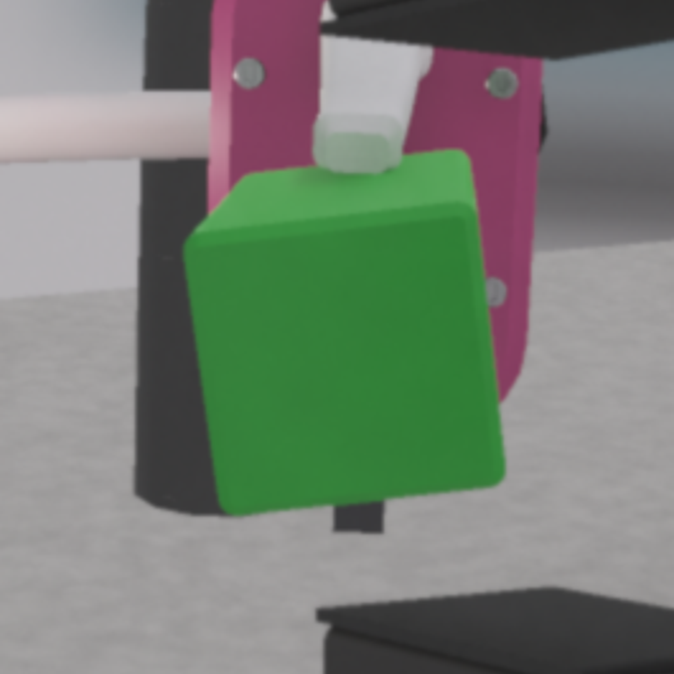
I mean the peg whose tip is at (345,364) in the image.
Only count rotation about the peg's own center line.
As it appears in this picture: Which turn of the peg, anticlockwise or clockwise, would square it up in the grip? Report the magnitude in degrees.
9.3° clockwise
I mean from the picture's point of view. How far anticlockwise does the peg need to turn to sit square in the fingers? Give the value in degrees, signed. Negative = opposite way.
-9.3
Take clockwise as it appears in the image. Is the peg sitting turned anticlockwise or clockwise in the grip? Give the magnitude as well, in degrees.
9.3° anticlockwise
